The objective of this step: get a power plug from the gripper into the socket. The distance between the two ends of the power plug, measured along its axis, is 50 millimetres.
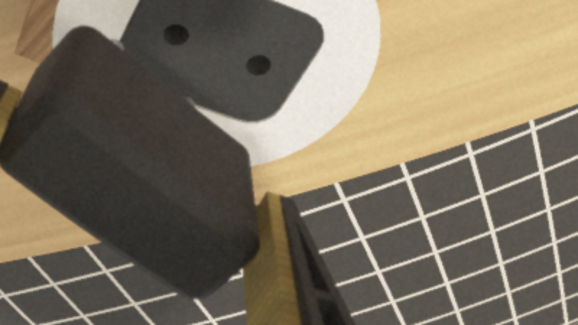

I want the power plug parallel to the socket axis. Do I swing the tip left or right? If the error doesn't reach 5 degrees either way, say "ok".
ok
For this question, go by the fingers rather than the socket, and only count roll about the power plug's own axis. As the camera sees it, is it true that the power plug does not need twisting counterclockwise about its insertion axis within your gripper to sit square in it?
No
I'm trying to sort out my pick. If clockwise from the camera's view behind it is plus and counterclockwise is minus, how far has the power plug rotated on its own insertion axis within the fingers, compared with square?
16.7°
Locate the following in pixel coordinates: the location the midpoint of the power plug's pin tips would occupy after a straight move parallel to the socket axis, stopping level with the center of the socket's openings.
[150, 59]
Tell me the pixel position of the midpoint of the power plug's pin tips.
[149, 76]
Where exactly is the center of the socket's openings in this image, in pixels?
[217, 50]
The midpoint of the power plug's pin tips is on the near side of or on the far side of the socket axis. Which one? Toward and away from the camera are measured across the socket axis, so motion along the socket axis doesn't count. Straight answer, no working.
Far side
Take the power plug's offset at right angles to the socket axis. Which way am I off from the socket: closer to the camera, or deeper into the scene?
Deeper into the scene.
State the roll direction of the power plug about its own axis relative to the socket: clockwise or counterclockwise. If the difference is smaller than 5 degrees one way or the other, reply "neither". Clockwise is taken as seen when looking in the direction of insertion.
Clockwise
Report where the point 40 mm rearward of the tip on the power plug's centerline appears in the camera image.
[133, 178]
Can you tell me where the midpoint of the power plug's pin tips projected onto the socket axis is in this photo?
[218, 67]
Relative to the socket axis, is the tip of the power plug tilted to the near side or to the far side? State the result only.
Far side
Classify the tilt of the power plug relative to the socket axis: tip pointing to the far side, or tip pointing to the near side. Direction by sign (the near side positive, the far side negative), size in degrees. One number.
-13.7
